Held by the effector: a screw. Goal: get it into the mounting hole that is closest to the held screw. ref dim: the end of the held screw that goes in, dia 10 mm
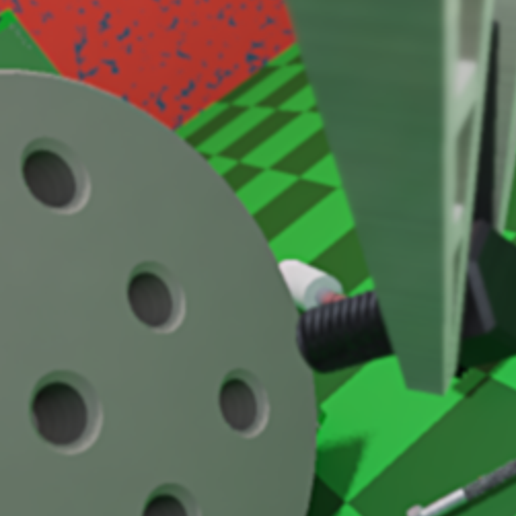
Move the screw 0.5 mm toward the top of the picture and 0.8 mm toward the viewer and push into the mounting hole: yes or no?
No. That move goes the wrong way. Shift the screw 0.5 mm toward the top of the picture and 0.8 mm away from the viewer. Then push it straight in.
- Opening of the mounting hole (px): (66, 411)
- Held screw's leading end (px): (317, 341)
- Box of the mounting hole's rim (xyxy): [38, 379, 94, 443]
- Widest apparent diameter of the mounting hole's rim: 65 px
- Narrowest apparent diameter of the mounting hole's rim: 55 px
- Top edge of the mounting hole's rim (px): (57, 380)
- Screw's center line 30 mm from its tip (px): (498, 288)
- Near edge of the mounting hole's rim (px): (39, 419)

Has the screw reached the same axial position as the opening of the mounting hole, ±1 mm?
No
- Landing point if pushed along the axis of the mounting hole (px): (63, 415)
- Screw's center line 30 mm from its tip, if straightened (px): (498, 288)
